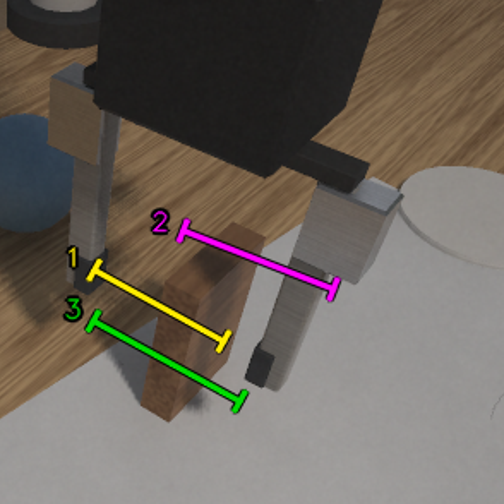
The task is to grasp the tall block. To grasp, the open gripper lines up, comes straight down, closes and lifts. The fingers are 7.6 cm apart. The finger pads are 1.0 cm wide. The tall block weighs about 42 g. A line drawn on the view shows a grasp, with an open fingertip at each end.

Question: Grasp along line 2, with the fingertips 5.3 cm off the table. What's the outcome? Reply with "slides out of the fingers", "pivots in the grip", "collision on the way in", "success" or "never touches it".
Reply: never touches it
